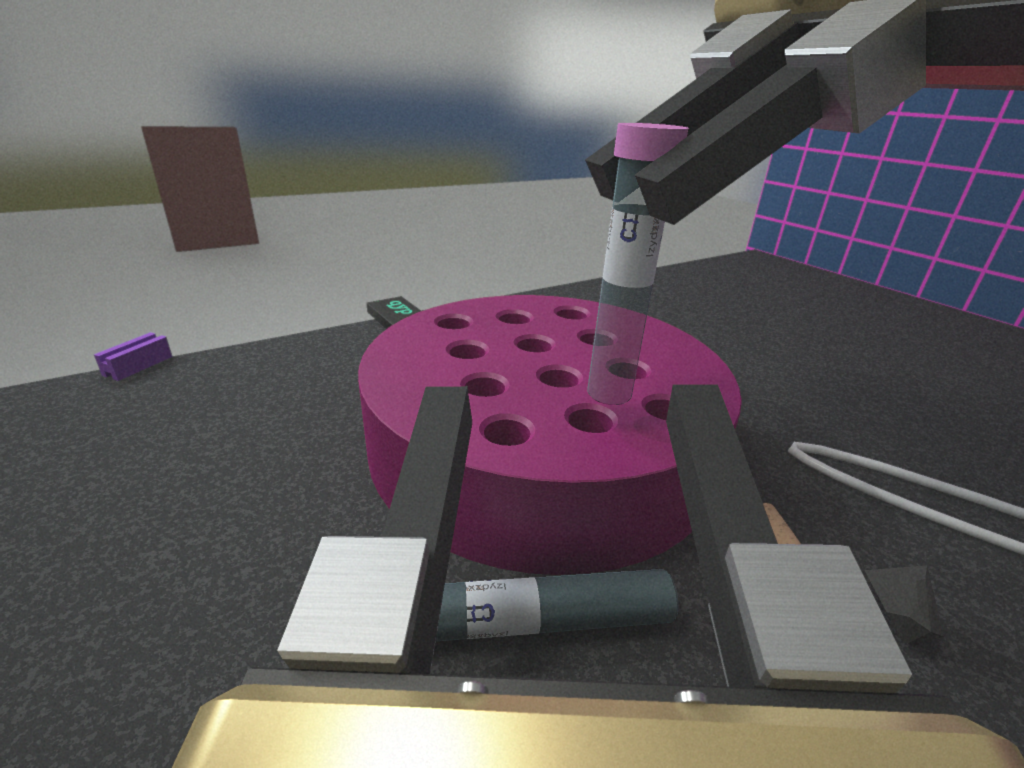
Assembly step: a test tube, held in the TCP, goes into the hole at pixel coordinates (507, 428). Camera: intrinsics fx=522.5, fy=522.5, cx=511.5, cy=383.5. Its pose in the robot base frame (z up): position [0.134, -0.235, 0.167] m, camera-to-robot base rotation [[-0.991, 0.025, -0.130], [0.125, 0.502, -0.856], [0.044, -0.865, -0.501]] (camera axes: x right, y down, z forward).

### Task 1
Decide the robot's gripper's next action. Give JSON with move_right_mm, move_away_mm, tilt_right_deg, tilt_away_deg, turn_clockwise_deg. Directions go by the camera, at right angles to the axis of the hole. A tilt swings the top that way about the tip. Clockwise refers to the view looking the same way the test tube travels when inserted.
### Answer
{"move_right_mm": -39.0, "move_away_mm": -14.8, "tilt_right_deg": 0, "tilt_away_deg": 0, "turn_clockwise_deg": 0}
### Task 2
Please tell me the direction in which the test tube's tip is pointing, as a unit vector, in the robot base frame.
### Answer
[0.00, 0.00, -1.00]
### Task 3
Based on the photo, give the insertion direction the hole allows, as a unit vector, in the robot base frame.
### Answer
[0.00, 0.00, -1.00]
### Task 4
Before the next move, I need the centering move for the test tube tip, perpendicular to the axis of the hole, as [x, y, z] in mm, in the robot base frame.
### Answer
[41.5, 4.3, 0.0]
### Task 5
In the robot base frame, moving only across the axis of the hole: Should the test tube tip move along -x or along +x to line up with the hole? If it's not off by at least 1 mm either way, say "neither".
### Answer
+x
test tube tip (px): [609, 394]
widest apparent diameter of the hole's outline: 47 px
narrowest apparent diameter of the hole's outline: 27 px
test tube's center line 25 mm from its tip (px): [618, 338]
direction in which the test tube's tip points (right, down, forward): [-0.05, 0.86, 0.50]
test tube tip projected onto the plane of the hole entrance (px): [605, 419]
